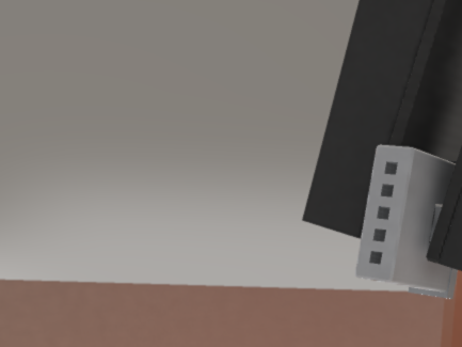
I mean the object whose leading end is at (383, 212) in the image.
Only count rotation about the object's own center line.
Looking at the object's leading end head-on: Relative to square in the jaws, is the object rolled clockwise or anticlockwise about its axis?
Anticlockwise
